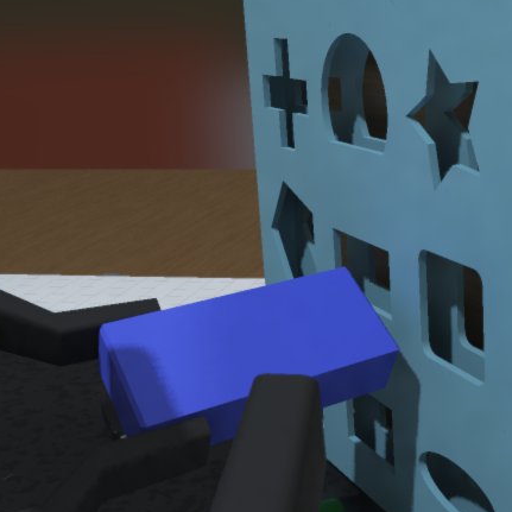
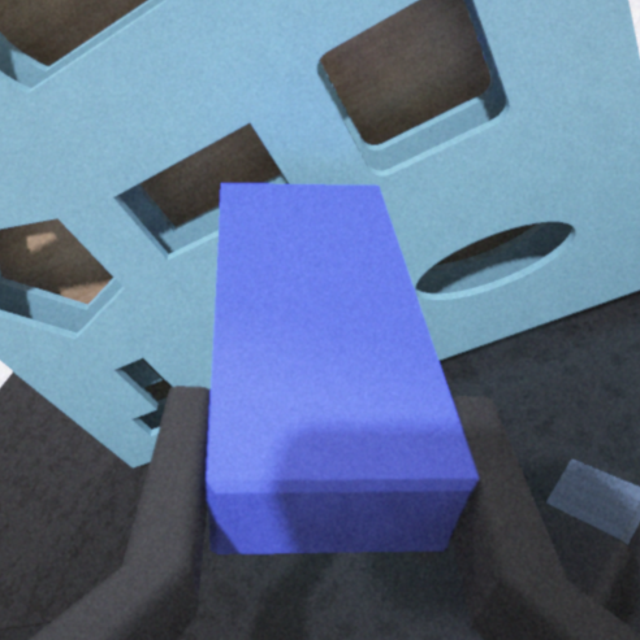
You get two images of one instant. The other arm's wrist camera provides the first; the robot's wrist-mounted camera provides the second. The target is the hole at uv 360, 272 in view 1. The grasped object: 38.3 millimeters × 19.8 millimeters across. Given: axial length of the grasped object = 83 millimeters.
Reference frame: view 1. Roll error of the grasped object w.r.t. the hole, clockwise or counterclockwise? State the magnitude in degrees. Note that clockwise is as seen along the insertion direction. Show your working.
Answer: Across its tip, its midline runs from (343, 287) to (393, 365)
Matched to the hole, that would run from (342, 312) to (396, 340)
So it's rolled about 32° clockwise
Answer: 32° clockwise
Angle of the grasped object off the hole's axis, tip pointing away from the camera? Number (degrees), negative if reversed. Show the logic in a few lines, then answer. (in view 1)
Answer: If it were straight, the grasped object would be seen about 65° from end-on
It's seen about 63° from end-on
Its tail end leans 65 - 63 = 2° toward the camera, so its tip points away from the camera
Answer: 2
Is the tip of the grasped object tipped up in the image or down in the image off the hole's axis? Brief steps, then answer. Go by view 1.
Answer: Tip at (367, 325)
50 mm back along its center line: (227, 365)
If it were straight, that would be at (224, 359)
The difference has a component of 6.4 px down in the image
At about 3.26 px/mm, that's 6.4 / 3.26 = 2.0 mm
Its tail end leans asin(2.0 / 50) = 2° that way, so its tip points up in the image
Answer: Up
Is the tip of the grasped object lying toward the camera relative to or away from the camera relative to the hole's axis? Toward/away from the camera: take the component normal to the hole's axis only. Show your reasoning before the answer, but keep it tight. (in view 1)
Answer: View 1: tip at (367, 325), hole at (360, 272)
View 2: tip at (297, 215), hole at (205, 197)
Let g be the gap along the axis, d the offset away from view 1's camera, and s the offset downward in view 1
s ≈ 18.6 mm
In view 1 it looks 1.1 mm out along the axis: 0.9 g + 0.43 d - 0.01 s = 1.1
In view 2 it looks 0.2 mm out along the axis: 0.53 g + 0.75 d + 0.39 s = 0.2
Solving: g = 8.9 mm, d = -15.7 mm
Answer: Toward
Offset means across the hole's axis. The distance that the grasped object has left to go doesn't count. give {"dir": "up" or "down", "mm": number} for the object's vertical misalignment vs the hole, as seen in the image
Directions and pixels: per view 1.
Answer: {"dir": "down", "mm": 18.6}
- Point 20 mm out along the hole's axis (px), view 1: (309, 282)
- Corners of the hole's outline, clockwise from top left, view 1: (332, 227), (388, 251), (391, 320), (336, 290)
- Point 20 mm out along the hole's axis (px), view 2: (197, 241)
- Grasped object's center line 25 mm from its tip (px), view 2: (305, 278)
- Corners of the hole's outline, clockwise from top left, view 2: (112, 197), (250, 122), (298, 196), (167, 260)
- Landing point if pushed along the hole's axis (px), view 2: (296, 197)
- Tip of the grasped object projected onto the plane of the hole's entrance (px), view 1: (391, 319)
